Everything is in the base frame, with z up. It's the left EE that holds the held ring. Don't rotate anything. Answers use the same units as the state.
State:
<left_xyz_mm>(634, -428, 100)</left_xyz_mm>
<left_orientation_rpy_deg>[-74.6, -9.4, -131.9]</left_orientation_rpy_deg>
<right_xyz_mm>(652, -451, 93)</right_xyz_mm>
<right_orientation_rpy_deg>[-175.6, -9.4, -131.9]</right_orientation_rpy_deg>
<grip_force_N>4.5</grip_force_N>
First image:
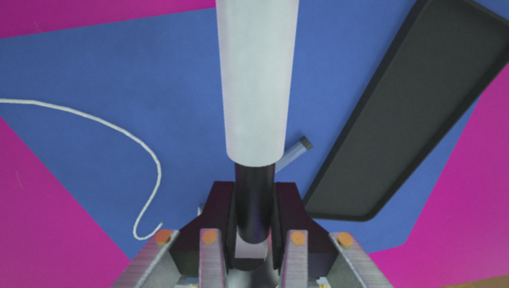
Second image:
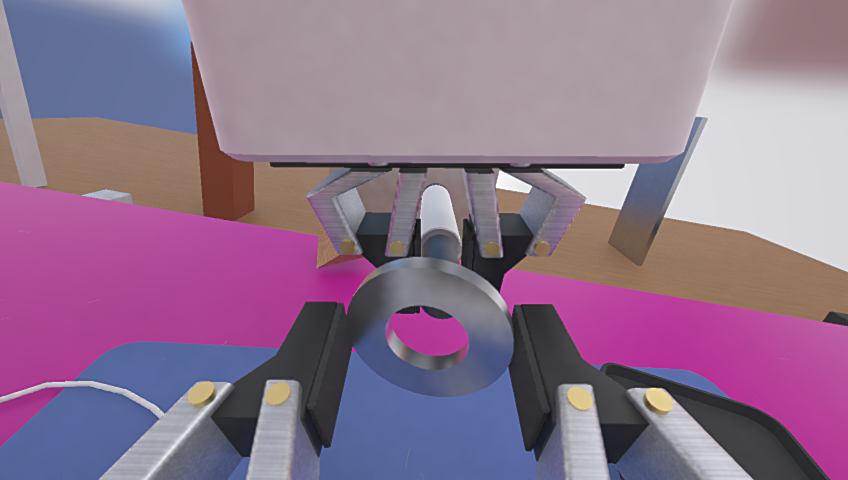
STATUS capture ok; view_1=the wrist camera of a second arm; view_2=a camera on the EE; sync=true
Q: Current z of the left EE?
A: 100
